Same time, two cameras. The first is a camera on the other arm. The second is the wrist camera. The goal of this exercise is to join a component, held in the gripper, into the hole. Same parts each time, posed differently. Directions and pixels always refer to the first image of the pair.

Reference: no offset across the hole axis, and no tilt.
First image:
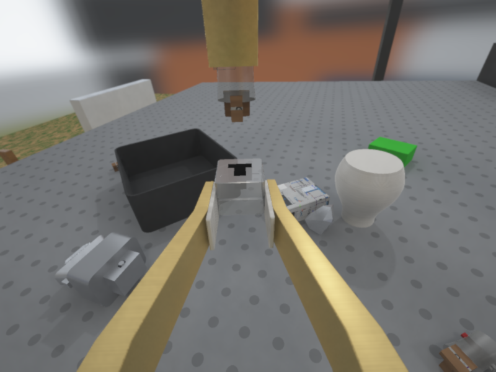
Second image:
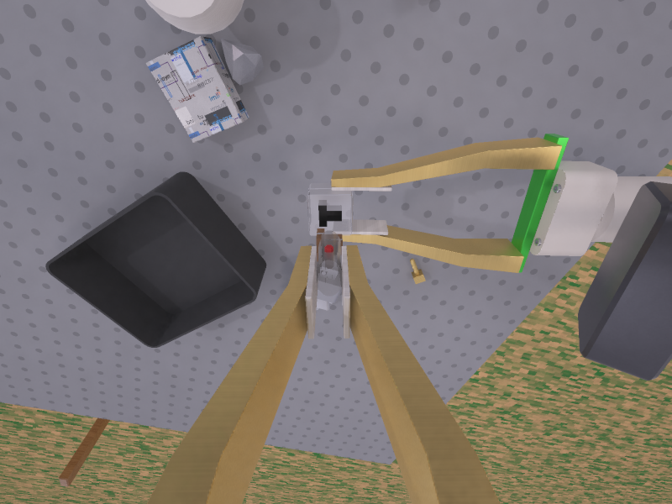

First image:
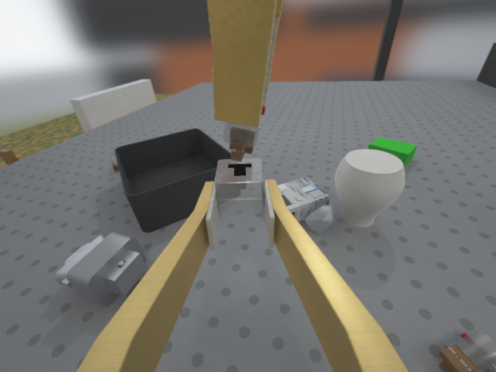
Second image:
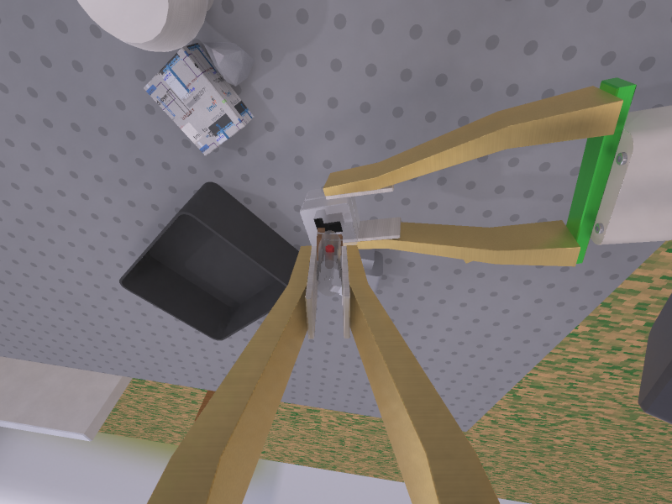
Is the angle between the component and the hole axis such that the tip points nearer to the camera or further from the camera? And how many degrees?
9.5 degrees further
